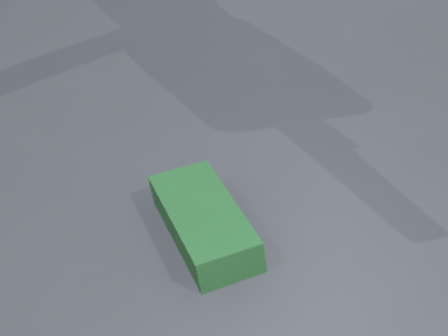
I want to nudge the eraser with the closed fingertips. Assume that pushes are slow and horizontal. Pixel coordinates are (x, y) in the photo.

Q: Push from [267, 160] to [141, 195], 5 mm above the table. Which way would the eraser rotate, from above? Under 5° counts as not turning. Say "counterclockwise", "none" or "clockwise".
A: counterclockwise

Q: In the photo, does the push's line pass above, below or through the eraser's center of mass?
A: Above it

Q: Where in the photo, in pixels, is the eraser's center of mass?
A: [204, 221]
